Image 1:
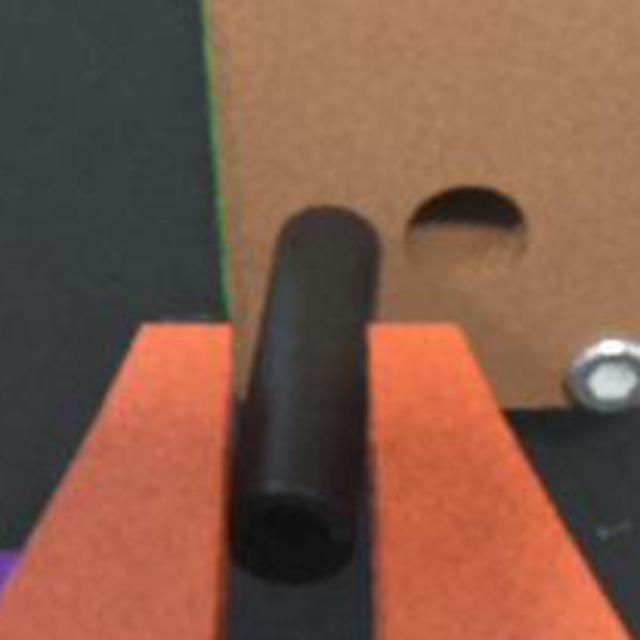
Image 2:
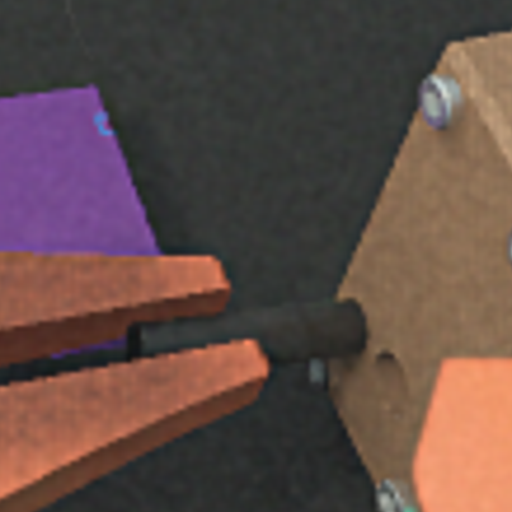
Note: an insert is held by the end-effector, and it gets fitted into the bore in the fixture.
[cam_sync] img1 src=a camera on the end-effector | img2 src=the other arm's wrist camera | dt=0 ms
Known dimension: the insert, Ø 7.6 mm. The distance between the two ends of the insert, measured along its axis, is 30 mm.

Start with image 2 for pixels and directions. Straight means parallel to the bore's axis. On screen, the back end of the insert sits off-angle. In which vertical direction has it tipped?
Up
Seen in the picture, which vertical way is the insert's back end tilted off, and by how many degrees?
Up, 6°
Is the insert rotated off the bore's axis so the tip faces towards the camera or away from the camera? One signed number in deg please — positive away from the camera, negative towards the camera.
-1
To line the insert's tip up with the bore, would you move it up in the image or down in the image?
down
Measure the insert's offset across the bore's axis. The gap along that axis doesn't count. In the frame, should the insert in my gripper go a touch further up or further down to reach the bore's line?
down
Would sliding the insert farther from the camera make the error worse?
Yes
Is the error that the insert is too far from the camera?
Yes
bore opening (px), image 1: (466, 237)
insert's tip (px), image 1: (328, 251)
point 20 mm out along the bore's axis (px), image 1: (492, 425)
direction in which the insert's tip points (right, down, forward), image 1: [0.09, -0.59, 0.80]
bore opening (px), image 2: (391, 384)
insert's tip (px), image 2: (354, 327)
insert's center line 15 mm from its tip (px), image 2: (243, 339)
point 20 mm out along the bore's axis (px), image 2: (244, 415)
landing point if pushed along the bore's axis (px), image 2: (358, 326)
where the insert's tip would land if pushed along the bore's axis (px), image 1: (328, 247)
